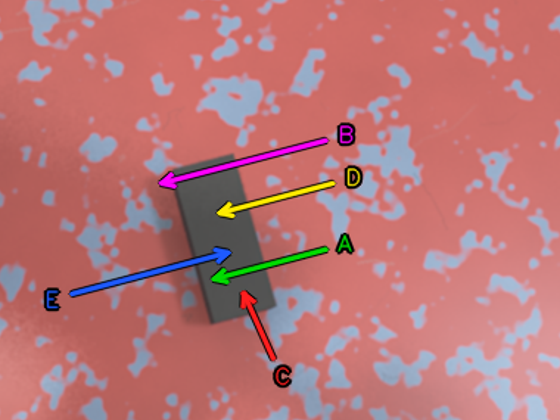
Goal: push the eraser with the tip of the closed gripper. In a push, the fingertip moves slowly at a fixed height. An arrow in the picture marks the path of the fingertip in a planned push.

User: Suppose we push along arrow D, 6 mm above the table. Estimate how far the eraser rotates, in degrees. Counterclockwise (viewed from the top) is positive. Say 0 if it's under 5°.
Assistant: 34
